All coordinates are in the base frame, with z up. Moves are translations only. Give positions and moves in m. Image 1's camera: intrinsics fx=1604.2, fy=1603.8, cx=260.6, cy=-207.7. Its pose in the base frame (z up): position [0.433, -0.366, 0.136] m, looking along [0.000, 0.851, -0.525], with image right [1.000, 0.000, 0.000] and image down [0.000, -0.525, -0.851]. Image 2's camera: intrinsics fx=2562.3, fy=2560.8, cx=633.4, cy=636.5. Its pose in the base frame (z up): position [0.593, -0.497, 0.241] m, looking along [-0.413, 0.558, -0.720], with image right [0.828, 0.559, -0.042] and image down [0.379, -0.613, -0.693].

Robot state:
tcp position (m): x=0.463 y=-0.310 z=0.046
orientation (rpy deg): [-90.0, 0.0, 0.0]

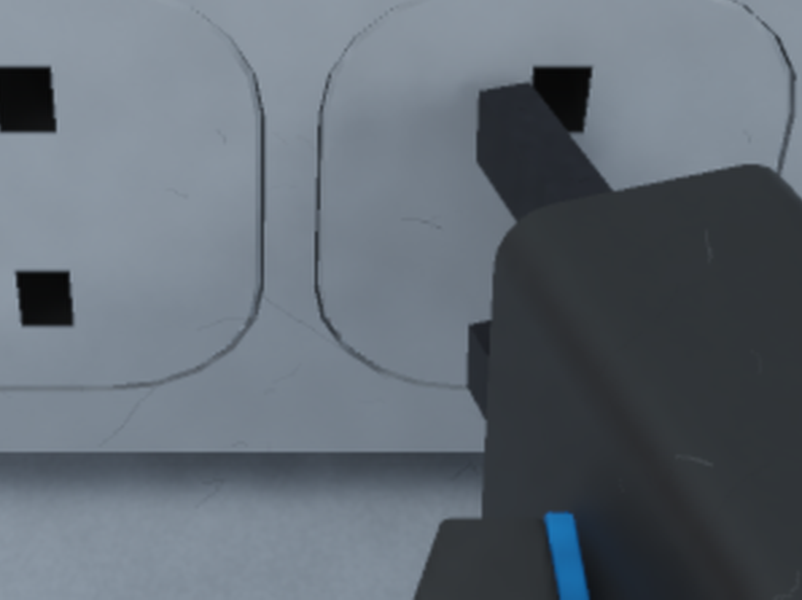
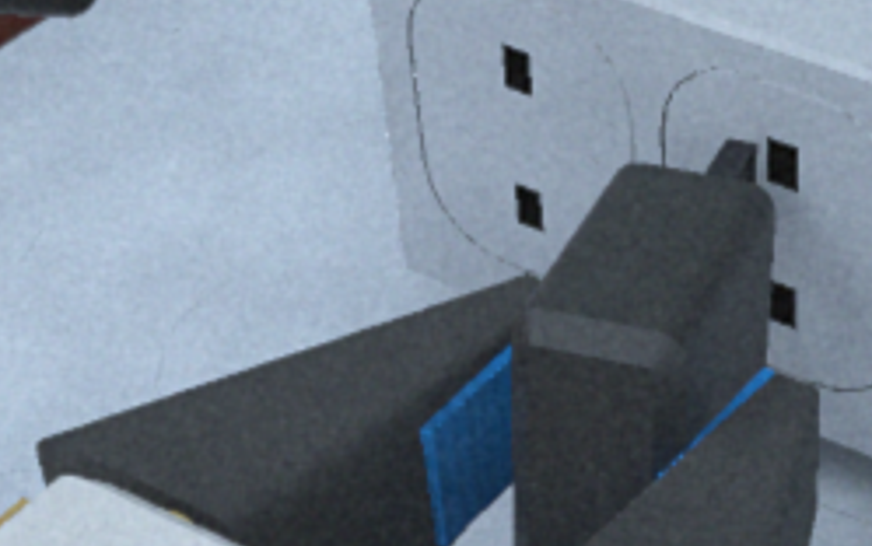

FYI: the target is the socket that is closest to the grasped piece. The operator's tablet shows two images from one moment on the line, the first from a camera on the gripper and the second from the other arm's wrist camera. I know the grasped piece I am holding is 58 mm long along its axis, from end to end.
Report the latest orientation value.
[-90.0, 0.0, 0.0]
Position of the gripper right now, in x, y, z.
x=0.463 y=-0.310 z=0.046
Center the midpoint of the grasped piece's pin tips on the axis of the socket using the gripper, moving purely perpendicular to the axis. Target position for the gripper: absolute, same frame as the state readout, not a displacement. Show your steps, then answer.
Now at x=0.463 y=-0.310 z=0.046
Move by x=0.005 y=0.000 z=0.000
x: 0.463 + 0.005 = 0.468
y: -0.310 + 0.000 = -0.310
z: 0.046 + 0.000 = 0.046
Answer: x=0.468 y=-0.310 z=0.046
